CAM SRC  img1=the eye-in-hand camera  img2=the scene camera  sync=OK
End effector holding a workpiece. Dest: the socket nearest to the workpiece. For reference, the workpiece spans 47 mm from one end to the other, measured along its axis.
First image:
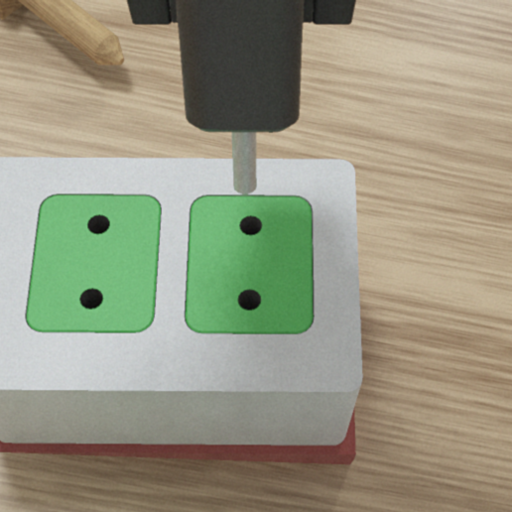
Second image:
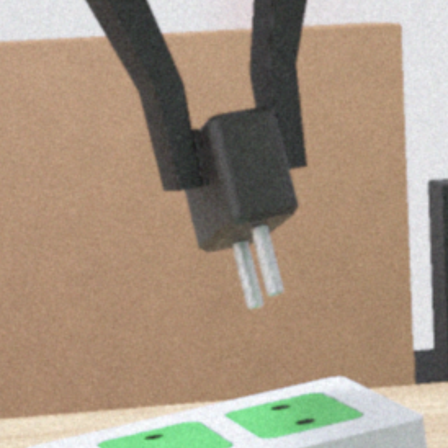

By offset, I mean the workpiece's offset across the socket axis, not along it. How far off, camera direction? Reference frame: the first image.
7 mm too far from the camera.

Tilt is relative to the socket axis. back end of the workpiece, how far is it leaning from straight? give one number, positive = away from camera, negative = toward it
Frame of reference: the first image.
+18°

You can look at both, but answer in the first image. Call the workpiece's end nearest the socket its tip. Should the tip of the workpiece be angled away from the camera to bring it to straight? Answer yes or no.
yes
